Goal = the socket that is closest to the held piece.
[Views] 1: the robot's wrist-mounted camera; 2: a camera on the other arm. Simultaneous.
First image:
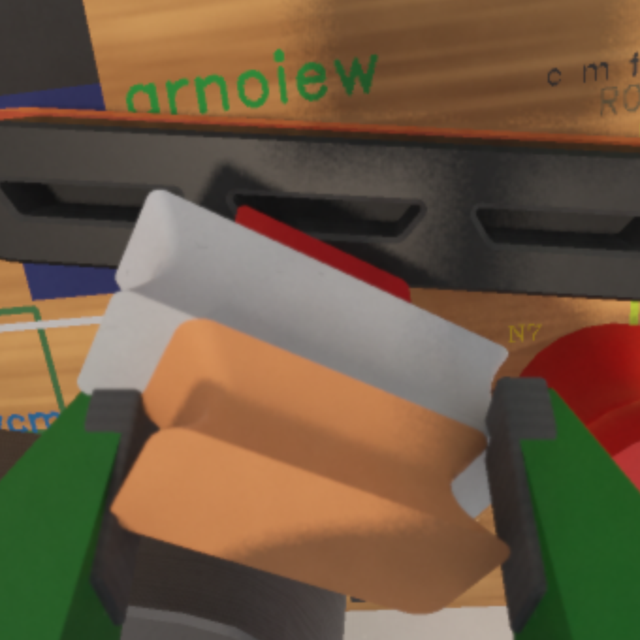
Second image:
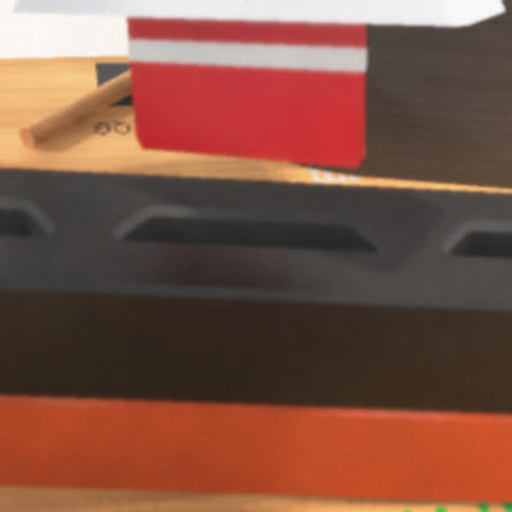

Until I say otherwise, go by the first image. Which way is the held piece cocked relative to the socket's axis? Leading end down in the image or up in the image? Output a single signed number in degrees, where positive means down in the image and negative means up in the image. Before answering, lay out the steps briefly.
Leading end at (321, 255)
50 mm back along its center line: (316, 496)
If it were straight, that would be at (282, 361)
The difference has a component of 147.7 px down in the image
At about 8.26 px/mm, that's 147.7 / 8.26 = 17.9 mm
Its back end leans asin(17.9 / 50) = 21° that way, so its leading end points up in the image
Answer: -21
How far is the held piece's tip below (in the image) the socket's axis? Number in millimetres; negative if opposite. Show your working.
Leading end at (321, 255), socket at (325, 217)
Gap along the axis ≈ 7.6 mm
Pushed straight in, it lands at (324, 245)
Its miss has a component of 28.6 px down in the image
Scale that way ≈ 5.85 px/mm
Offset = 28.6 / 5.85 = 4.9 mm
Answer: 4.9
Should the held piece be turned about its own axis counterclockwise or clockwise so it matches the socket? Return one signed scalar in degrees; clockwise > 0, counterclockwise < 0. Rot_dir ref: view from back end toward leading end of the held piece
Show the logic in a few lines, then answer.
Across its leading end, its midline runs from (240, 217) to (395, 290)
Matched to the socket, that would run from (232, 252) to (409, 257)
So it's rolled about 27° clockwise
Answer: -27
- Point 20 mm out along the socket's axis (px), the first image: (314, 240)
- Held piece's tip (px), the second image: (252, 154)
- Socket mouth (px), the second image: (250, 227)
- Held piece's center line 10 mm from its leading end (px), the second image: (250, 71)
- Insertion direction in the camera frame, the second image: [-0.07, 0.68, 0.73]
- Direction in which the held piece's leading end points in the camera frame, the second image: [0.02, 0.90, 0.44]
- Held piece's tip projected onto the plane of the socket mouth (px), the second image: (250, 205)
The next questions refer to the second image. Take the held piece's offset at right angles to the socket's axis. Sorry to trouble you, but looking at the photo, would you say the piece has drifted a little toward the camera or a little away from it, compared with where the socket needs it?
away
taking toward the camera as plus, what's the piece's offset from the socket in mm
-4.9 mm
